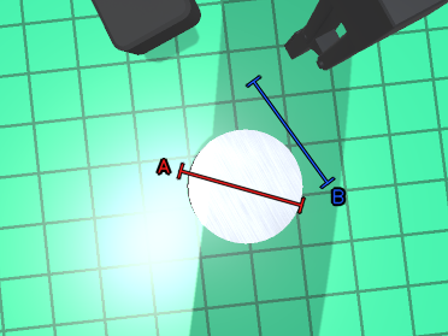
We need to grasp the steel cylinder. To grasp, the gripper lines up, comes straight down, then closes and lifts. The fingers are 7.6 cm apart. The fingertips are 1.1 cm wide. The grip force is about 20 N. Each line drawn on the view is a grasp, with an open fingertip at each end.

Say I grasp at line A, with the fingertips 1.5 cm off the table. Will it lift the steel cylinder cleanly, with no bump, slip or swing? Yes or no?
Yes
